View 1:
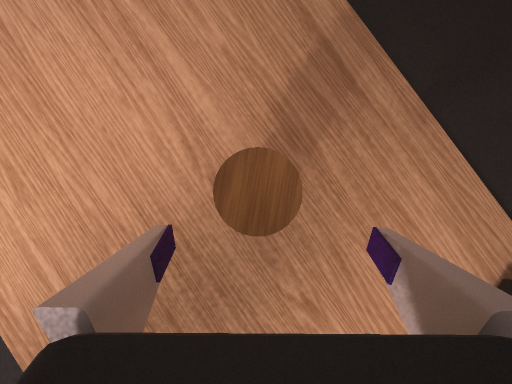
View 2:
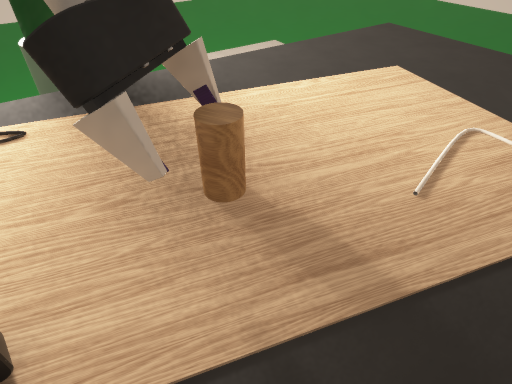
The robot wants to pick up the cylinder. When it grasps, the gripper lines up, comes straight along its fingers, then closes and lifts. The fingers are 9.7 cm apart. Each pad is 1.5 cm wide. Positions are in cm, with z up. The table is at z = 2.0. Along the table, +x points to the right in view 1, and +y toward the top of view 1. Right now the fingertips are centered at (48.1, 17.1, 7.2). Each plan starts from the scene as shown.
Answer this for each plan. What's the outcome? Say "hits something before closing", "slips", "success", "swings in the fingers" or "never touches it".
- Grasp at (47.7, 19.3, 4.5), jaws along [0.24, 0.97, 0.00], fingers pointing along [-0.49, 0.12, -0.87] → success
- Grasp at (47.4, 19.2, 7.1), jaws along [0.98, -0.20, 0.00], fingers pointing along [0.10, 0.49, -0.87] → success
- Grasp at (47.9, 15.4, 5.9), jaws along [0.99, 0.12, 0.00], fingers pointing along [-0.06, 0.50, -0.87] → never touches it
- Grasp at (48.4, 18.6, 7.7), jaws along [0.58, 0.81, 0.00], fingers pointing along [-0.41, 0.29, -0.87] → success
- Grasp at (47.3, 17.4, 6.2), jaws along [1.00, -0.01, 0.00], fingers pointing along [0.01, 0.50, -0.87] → slips
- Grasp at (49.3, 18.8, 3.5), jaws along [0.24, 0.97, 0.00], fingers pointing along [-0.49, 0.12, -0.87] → slips
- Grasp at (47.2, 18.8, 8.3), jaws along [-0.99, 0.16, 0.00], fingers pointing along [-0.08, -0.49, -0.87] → success
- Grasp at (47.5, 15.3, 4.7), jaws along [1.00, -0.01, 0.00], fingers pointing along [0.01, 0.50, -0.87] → never touches it
